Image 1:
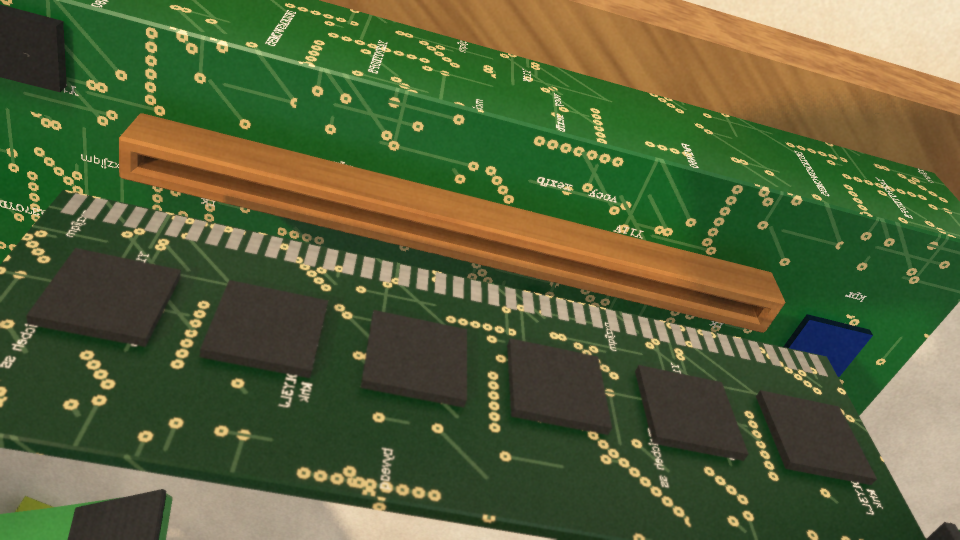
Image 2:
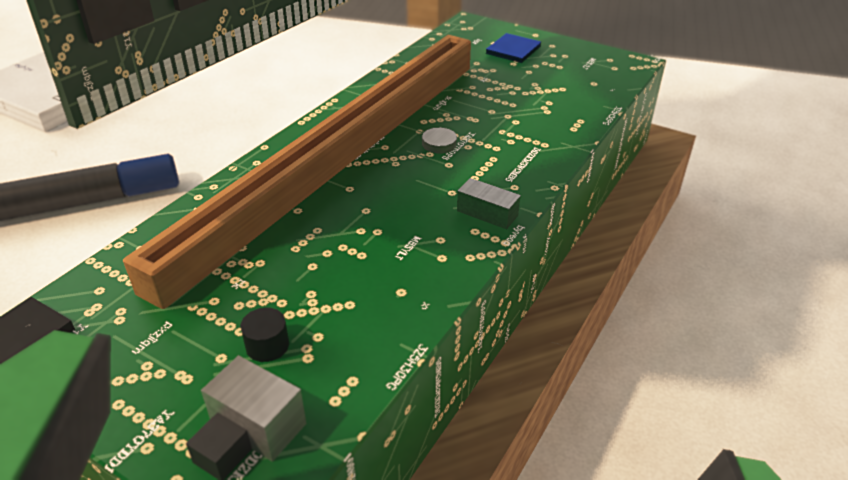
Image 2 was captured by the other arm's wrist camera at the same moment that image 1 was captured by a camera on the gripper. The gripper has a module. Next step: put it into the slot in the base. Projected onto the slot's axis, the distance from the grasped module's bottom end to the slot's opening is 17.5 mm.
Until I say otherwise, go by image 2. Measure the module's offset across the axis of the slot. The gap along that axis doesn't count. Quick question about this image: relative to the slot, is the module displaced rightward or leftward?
It's displaced leftward.

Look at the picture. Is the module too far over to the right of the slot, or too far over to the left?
left

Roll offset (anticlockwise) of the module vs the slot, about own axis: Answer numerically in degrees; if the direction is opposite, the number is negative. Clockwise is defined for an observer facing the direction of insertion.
0
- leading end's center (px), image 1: (474, 284)
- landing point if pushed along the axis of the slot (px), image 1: (478, 201)
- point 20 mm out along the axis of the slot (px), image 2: (327, 18)

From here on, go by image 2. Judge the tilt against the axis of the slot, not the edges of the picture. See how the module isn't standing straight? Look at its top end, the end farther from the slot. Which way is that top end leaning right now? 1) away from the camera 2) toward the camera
1

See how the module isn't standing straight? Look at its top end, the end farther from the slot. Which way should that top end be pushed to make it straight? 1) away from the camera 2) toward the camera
2
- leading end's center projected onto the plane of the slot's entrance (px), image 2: (305, 114)
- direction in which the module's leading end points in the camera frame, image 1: [0.00, -0.60, 0.80]
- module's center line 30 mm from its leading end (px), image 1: (475, 513)
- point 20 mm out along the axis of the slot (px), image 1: (459, 344)

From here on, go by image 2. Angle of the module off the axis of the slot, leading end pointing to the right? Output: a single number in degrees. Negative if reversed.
0

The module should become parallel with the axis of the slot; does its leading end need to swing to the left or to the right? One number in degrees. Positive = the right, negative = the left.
0
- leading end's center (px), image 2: (294, 24)
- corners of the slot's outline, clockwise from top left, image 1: (150, 160), (753, 308), (747, 317), (149, 172)

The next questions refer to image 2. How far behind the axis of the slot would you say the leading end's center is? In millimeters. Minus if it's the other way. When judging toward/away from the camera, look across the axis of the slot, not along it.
4
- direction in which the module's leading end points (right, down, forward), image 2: [-0.01, 0.79, 0.61]
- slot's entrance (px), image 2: (336, 124)
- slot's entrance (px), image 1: (466, 243)

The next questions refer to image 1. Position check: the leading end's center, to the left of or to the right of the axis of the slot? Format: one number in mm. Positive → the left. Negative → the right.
-1

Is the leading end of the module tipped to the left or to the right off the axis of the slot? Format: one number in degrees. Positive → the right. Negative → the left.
-2

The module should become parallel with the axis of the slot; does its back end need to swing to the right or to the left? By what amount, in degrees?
left, 2°

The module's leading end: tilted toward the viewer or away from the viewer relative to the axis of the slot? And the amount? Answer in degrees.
away, 1°

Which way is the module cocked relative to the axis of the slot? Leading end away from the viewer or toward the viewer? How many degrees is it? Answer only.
away, 1°
